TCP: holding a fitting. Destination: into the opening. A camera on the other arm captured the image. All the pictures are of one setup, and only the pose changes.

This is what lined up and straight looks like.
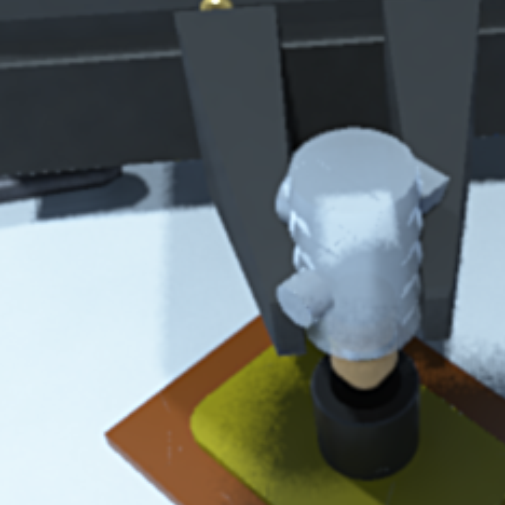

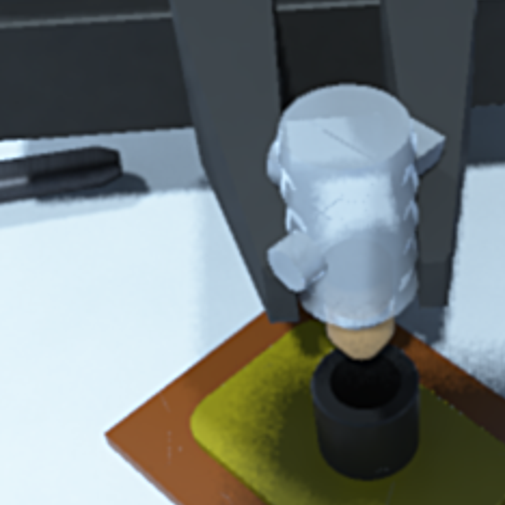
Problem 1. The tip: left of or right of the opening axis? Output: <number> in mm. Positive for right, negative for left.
-0.2
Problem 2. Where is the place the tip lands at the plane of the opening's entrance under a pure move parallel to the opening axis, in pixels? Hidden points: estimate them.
(364, 378)
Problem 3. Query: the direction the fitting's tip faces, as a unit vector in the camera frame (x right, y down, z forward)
[0.00, 0.67, 0.74]

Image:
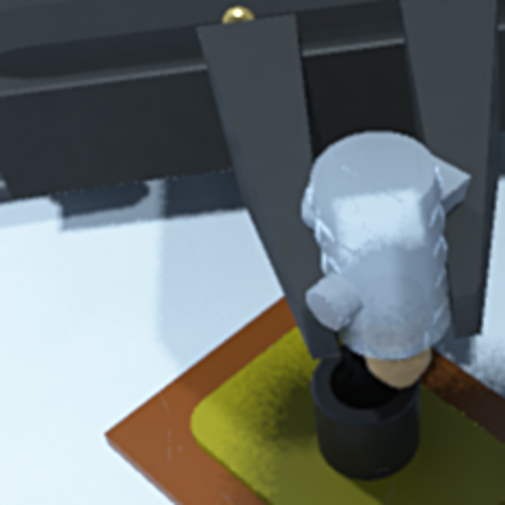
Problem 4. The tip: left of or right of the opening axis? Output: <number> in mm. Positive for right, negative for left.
+5.3
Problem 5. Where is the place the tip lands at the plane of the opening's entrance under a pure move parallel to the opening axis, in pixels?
(401, 374)
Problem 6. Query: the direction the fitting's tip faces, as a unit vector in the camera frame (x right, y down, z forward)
[0.06, 0.67, 0.74]
